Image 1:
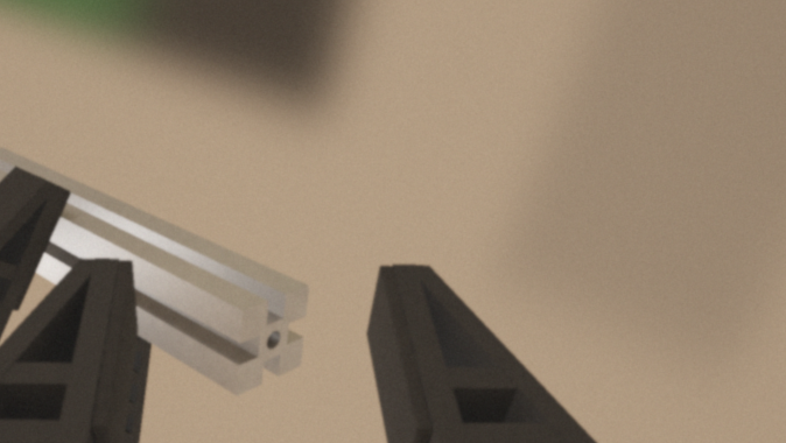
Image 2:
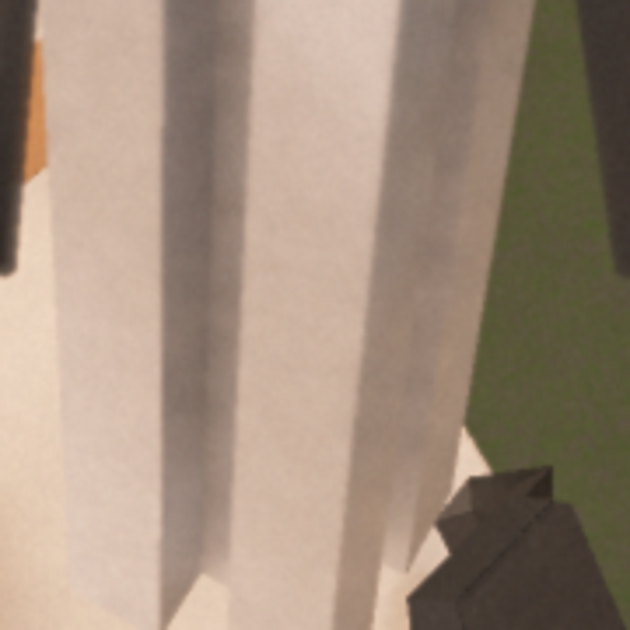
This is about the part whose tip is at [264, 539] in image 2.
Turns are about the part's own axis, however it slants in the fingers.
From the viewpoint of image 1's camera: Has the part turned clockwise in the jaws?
no
